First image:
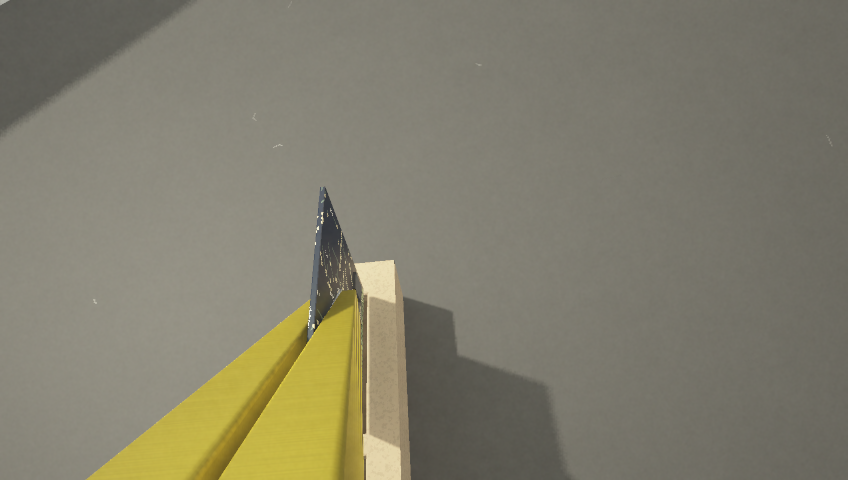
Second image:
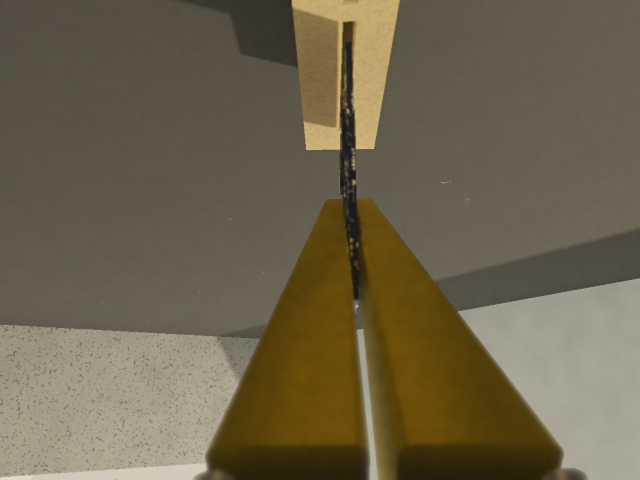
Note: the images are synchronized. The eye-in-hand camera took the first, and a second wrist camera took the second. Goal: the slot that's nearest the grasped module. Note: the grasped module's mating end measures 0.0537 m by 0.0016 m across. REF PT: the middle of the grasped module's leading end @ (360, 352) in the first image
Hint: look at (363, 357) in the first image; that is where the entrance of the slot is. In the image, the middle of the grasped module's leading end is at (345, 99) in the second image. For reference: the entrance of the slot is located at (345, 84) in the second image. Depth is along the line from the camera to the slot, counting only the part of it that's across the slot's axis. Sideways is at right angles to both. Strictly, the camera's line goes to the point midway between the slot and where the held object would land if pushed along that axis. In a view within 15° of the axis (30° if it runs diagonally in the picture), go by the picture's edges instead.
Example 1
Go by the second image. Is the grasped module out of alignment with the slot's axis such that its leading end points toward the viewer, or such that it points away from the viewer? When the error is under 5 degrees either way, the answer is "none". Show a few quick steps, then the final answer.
If it were straight, the grasped module would be seen about 60° from end-on
It's seen about 60° from end-on
Its back end leans 60 - 60 = 0°
Answer: none
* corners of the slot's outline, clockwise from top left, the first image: (360, 294), (367, 293), (366, 433), (358, 433)
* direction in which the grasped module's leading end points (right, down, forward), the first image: [0.08, 0.58, 0.81]
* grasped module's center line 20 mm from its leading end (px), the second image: (347, 163)
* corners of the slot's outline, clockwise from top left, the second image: (342, 22), (354, 22), (347, 129), (339, 129)
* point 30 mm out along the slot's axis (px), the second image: (347, 182)
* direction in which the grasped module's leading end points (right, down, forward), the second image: [-0.01, -0.96, 0.27]
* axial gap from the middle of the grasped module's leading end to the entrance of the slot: 4.3 mm
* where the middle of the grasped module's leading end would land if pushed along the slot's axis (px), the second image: (345, 85)
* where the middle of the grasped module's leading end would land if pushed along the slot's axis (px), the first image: (362, 356)
